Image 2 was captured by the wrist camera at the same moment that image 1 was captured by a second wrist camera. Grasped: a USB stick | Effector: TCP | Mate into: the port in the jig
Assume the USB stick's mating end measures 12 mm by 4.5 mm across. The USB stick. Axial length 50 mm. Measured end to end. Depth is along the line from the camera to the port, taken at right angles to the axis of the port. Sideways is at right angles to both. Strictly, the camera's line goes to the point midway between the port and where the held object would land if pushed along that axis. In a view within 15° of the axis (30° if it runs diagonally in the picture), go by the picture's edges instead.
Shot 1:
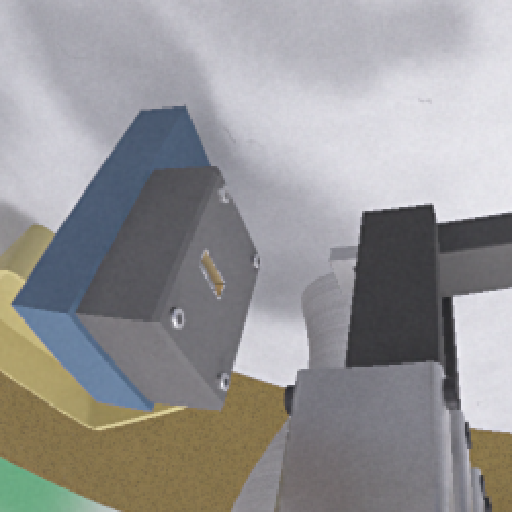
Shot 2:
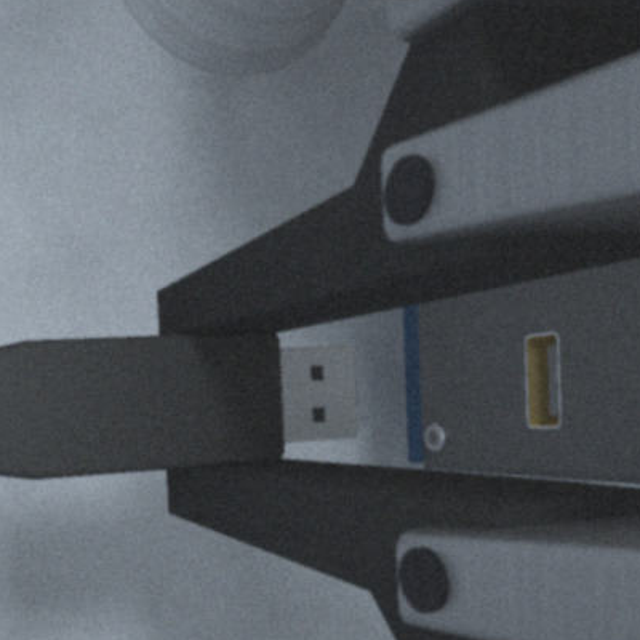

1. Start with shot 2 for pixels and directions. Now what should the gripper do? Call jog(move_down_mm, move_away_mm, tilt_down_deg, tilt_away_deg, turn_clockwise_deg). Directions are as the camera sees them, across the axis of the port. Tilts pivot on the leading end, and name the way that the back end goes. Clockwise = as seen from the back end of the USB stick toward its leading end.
jog(0.1, 0.1, 0, 0, 0)
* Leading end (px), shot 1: (336, 271)
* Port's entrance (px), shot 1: (212, 274)
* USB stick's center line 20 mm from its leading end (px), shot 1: (424, 263)
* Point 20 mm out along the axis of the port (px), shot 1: (290, 273)
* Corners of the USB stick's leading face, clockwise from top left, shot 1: (330, 246), (343, 280), (341, 294), (328, 261)
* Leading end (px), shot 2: (347, 392)
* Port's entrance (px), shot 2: (542, 381)
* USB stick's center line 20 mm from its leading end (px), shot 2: (206, 400)
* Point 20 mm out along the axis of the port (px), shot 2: (418, 388)
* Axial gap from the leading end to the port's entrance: 30.9 mm
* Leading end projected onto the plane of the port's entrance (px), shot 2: (543, 380)
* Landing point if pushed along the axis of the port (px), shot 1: (212, 275)
